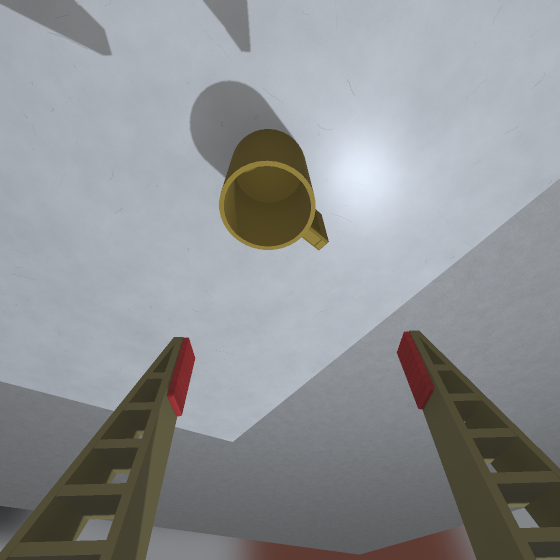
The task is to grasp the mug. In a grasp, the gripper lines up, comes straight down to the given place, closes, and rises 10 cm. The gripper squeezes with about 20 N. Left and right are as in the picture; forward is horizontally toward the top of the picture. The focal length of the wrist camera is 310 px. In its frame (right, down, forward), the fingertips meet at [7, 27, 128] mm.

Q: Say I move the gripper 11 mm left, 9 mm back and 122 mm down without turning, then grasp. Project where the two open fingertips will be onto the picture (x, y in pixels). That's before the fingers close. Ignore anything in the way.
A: [212, 223] and [329, 220]

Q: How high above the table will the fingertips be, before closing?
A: 92 mm

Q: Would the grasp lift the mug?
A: No

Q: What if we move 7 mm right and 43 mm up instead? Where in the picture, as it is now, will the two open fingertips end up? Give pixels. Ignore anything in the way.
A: [187, 457] and [466, 449]

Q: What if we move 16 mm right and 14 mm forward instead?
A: [226, 324] and [448, 318]

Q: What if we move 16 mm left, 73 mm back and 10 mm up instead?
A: [182, 450] and [342, 445]

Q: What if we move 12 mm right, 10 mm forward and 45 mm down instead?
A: [230, 264] and [399, 259]
